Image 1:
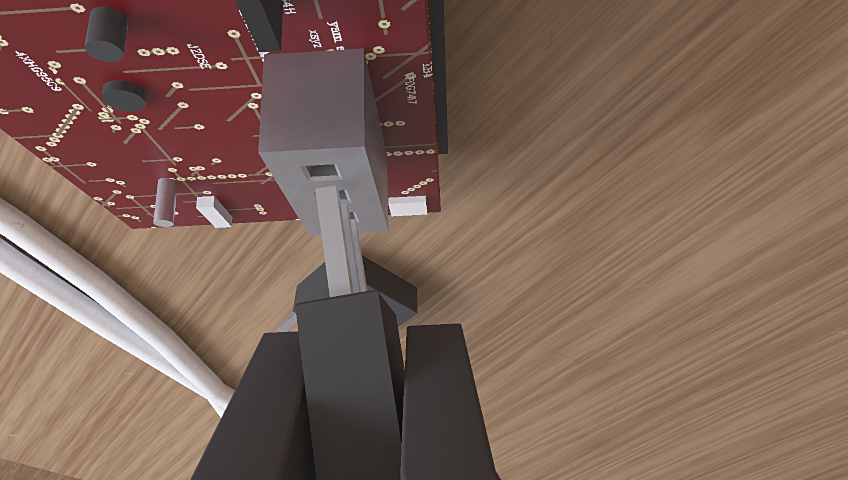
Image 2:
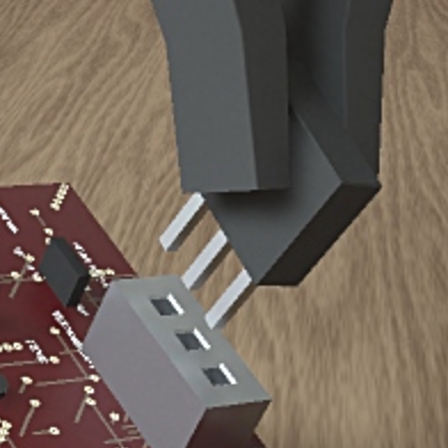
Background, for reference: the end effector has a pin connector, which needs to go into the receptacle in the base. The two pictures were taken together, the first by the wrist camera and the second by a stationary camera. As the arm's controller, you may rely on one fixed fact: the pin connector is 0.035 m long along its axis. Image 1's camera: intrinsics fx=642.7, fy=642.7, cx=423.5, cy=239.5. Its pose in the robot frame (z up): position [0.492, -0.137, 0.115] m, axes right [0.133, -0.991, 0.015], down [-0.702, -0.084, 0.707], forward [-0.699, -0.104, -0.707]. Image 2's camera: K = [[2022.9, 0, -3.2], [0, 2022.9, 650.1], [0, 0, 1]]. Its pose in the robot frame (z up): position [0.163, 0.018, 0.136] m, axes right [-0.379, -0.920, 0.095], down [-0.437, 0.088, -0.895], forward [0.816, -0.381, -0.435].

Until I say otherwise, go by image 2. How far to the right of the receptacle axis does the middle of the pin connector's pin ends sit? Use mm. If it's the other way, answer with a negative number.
-4.0
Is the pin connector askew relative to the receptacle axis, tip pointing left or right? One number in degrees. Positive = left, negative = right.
10
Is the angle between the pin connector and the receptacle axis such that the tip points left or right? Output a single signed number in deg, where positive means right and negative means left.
-10
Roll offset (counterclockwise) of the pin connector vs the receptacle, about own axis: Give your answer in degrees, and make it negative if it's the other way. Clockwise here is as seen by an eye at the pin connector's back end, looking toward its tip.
0
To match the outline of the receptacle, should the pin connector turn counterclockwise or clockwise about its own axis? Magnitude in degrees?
0°
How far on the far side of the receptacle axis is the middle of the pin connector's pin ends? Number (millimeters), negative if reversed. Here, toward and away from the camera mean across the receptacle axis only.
6.3
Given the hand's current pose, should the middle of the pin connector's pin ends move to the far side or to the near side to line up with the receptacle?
Near side
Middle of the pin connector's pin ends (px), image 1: [338, 207]
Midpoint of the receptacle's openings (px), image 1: [332, 197]
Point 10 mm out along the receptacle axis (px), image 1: [332, 263]
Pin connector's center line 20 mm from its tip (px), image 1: [360, 361]
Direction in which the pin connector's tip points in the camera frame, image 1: [-0.17, -0.96, 0.22]
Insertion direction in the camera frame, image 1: [-0.04, -0.94, 0.35]
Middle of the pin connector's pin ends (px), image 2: [190, 284]
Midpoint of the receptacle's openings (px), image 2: [191, 339]
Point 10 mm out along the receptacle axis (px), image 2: [216, 289]
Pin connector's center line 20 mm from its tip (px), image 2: [262, 193]
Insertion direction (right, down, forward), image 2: [-0.32, 0.64, 0.70]
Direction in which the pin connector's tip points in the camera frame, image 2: [-0.47, 0.55, 0.69]
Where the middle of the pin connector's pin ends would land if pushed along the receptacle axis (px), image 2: [178, 307]
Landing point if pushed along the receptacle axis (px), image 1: [338, 175]
